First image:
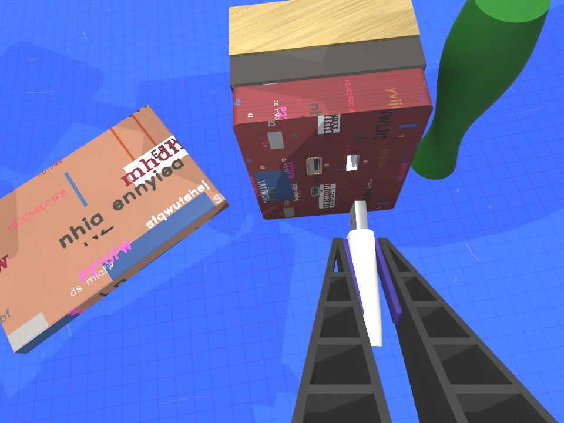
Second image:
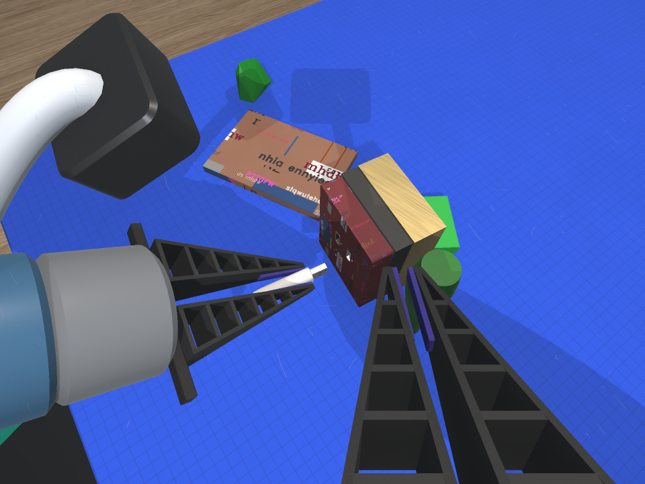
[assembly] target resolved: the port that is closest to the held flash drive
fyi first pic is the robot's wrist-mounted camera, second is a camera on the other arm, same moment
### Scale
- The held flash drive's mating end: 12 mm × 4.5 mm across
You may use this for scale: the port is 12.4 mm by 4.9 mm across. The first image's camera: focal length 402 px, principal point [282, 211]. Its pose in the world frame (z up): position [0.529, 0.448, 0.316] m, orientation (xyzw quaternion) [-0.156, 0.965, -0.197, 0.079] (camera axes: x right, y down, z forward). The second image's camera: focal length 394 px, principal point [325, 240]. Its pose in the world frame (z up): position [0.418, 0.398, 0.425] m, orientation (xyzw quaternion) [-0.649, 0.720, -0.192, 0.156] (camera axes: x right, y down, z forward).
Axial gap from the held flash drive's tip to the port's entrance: 18.4 mm
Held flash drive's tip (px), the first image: [357, 206]
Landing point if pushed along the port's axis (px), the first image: [351, 166]
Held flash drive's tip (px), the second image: [326, 267]
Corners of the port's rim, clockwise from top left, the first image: [347, 155], [359, 154], [357, 169], [345, 170]

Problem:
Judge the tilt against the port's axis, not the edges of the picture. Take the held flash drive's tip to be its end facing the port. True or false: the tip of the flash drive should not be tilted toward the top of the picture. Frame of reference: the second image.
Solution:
False
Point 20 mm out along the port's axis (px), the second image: [324, 267]

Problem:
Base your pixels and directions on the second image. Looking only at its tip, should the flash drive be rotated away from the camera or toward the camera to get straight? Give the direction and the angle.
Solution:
Away from the camera, 4°

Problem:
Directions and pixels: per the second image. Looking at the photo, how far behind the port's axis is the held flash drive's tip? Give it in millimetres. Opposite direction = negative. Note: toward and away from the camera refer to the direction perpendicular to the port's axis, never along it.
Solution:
2.8
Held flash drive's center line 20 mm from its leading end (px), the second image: [300, 279]
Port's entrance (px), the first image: [352, 163]
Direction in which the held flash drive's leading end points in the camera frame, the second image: [0.90, -0.39, 0.17]
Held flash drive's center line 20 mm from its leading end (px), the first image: [360, 254]
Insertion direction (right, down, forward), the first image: [-0.05, -0.91, 0.41]
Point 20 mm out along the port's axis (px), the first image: [358, 206]
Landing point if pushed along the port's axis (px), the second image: [348, 257]
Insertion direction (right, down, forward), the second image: [0.88, -0.41, 0.25]
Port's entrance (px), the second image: [348, 255]
